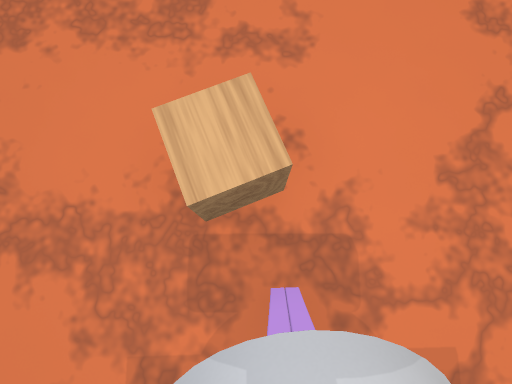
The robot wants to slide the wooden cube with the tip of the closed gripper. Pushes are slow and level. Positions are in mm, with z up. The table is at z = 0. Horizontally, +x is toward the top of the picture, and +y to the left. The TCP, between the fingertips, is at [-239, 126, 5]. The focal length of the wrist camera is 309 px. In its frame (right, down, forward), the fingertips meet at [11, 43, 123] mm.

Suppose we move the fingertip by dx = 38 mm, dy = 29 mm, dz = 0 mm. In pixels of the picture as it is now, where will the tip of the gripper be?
[215, 205]

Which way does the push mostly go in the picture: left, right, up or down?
up

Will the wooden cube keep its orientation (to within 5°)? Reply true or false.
false
